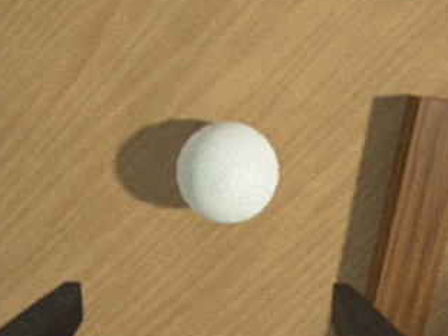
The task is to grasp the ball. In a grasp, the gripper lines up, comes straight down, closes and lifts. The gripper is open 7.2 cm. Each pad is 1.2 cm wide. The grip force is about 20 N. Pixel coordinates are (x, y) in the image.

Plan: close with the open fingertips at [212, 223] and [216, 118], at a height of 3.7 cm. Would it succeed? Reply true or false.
true
